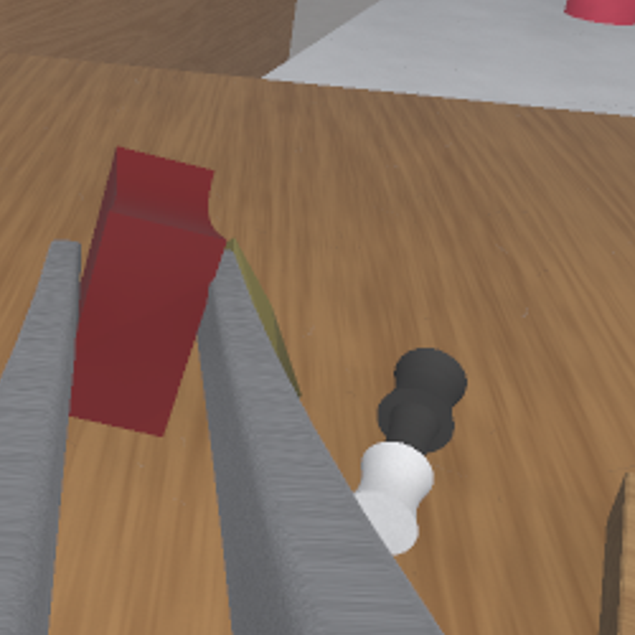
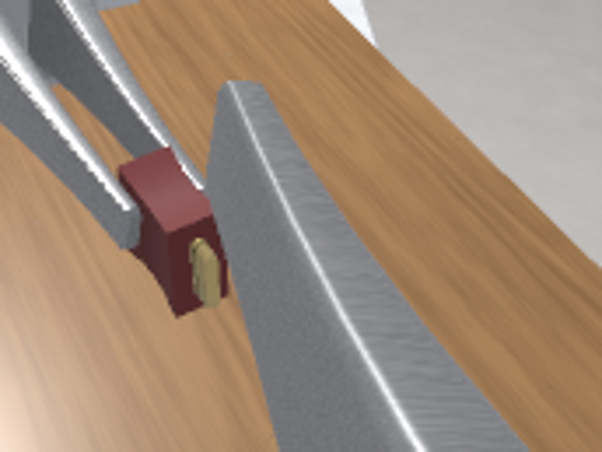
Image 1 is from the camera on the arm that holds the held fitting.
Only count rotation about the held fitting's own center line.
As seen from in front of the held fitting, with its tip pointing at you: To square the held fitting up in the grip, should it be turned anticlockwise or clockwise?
clockwise
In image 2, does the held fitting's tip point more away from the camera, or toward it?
toward
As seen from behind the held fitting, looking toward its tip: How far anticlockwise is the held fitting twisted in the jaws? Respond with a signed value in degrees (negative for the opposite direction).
-11
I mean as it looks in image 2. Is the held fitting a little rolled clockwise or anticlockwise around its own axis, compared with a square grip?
anticlockwise
